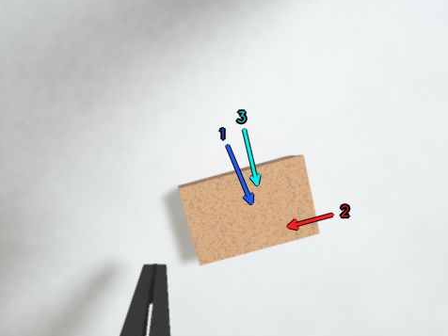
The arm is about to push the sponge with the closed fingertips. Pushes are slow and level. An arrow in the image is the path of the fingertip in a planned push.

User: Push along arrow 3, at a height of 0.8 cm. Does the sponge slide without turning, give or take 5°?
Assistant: No.
